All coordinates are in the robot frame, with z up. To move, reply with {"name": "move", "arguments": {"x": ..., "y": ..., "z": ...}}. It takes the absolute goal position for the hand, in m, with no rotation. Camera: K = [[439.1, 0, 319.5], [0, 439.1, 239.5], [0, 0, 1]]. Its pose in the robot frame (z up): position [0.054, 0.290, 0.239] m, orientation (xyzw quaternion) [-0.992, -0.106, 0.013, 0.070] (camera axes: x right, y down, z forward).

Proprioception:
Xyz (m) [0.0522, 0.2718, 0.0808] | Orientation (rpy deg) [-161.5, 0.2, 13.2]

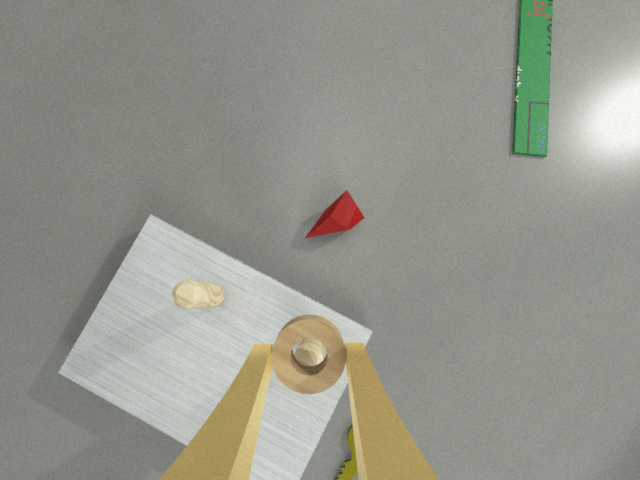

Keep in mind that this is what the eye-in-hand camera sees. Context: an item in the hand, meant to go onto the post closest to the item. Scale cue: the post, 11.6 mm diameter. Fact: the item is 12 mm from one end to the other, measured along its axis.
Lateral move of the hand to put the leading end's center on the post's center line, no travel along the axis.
{"name": "move", "arguments": {"x": 0.0523, "y": 0.2668, "z": 0.0808}}
